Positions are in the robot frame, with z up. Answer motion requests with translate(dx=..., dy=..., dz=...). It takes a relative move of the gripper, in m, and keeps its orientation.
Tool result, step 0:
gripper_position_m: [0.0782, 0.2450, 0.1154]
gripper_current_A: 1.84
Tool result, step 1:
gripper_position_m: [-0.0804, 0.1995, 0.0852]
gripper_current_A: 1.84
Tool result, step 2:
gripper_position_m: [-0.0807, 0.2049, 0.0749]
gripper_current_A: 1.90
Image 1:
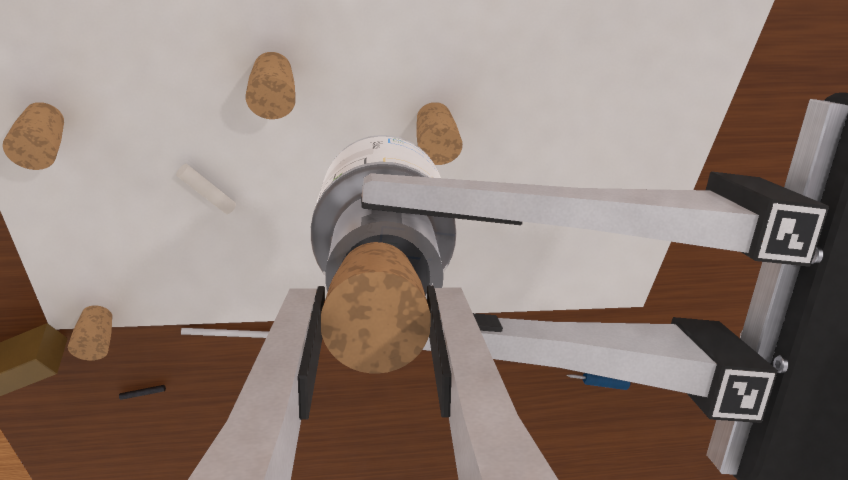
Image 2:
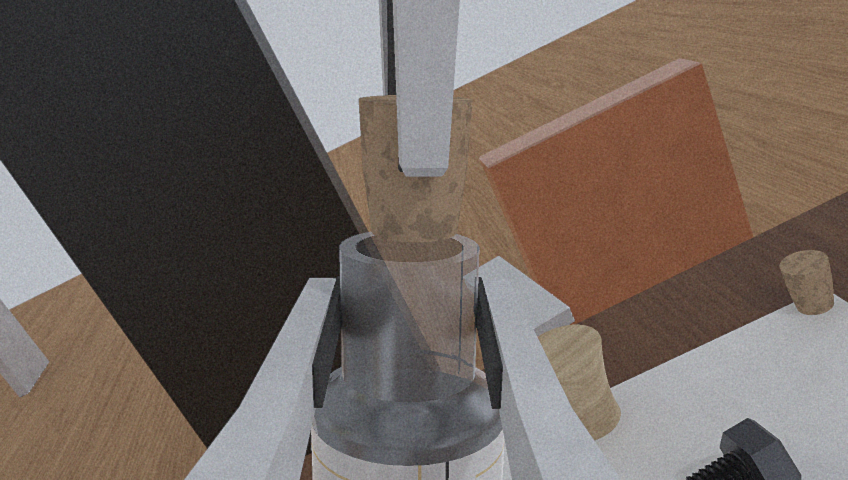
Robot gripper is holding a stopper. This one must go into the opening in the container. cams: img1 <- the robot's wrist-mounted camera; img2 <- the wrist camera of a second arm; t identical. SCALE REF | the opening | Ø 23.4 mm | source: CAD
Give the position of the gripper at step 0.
[0.0782, 0.2450, 0.1154]
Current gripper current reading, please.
1.90 A
